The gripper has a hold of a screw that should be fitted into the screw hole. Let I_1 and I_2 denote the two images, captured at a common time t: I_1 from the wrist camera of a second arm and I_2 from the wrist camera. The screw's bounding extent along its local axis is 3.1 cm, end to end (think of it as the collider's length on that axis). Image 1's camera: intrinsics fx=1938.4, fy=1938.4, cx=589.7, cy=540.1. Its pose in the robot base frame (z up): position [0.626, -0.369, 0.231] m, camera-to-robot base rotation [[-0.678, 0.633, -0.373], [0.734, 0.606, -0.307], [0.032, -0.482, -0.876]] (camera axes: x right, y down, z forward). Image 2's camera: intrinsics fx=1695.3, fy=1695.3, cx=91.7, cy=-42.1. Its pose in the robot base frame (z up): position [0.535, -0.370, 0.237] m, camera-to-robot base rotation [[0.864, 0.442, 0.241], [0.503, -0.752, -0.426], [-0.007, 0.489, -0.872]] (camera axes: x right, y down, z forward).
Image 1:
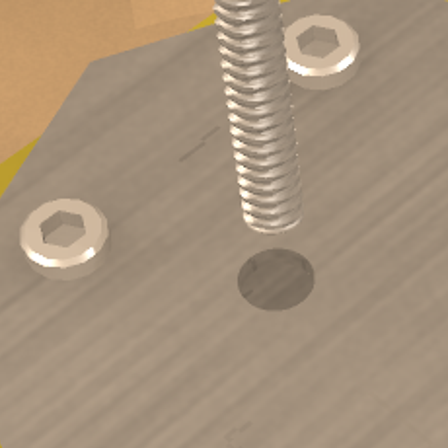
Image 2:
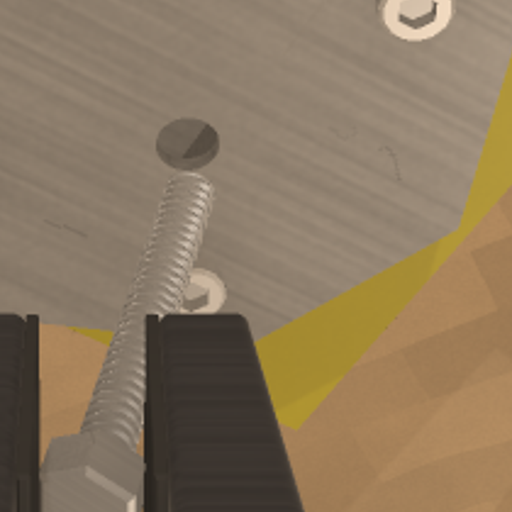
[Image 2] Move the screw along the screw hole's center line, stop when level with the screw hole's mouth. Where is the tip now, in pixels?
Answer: (187, 138)
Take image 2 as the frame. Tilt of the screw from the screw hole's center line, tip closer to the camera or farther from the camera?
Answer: Closer
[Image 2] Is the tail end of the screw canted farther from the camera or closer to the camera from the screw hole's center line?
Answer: Farther
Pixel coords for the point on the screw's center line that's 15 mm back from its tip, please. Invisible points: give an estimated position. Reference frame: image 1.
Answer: (247, 6)
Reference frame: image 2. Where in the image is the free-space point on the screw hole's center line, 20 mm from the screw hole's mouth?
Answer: (199, 312)
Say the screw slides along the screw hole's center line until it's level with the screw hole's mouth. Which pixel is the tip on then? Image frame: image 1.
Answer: (285, 280)
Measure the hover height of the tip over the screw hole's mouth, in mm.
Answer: 6.7 mm
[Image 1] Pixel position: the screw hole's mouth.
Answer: (276, 279)
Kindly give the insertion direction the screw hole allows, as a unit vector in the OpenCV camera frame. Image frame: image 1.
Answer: [-0.03, 0.48, 0.88]
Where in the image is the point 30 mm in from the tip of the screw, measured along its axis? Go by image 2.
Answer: (87, 500)
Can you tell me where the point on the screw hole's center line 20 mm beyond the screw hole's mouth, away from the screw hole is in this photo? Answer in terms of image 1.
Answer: (238, 71)
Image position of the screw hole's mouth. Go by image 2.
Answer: (187, 144)
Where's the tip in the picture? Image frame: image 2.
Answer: (191, 189)
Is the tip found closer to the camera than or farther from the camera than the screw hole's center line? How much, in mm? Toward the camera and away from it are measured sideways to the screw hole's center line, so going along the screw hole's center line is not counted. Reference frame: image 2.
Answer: Closer, 0.6 mm
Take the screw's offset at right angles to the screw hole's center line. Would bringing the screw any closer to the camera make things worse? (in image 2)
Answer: Yes
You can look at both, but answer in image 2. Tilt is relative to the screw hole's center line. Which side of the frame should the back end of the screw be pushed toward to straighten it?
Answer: Right
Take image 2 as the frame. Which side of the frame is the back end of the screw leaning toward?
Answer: Left
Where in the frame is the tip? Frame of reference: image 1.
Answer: (274, 217)
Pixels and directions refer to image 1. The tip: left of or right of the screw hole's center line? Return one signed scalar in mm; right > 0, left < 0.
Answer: 0.6
